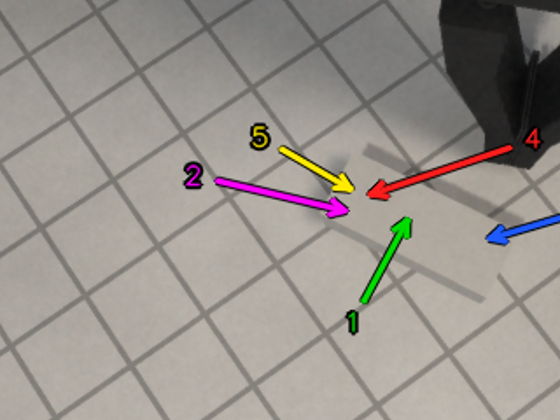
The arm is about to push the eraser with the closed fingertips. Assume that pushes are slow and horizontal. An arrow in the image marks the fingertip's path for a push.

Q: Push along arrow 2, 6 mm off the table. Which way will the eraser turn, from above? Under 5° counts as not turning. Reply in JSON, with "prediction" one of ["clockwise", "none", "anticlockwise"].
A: {"prediction": "none"}
